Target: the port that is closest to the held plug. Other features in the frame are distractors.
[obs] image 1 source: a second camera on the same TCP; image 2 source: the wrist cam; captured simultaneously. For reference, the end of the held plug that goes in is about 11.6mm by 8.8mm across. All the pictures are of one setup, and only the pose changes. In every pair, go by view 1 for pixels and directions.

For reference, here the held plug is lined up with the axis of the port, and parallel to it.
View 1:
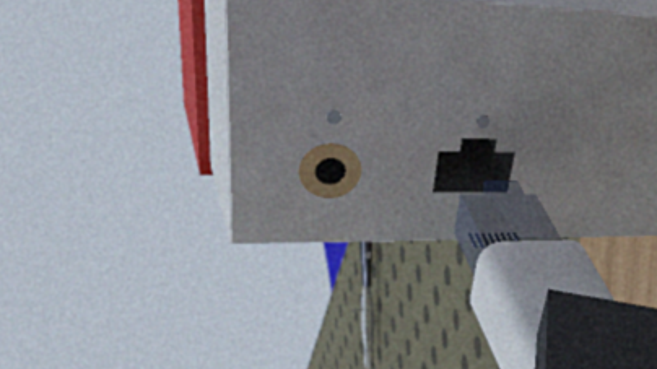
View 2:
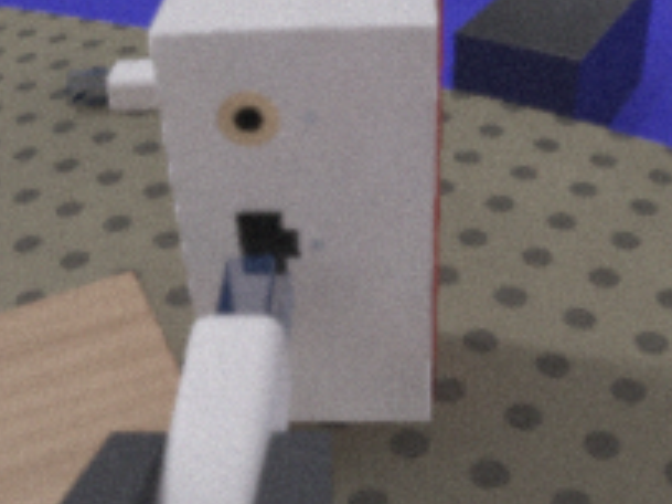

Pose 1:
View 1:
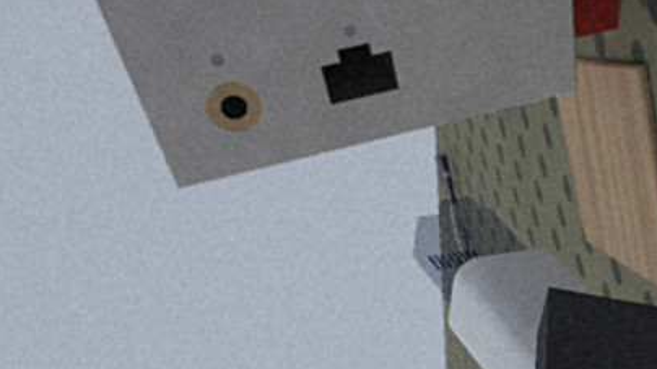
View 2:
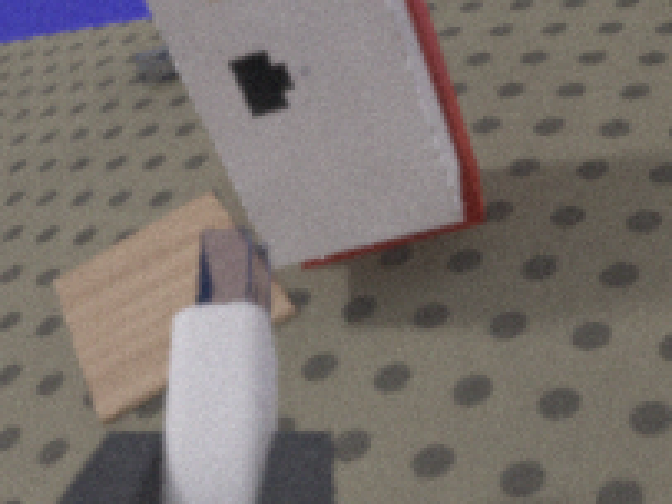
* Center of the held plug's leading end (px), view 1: [451, 231]
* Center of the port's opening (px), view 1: [360, 78]
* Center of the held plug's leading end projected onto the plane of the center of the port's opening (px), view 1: [378, 74]
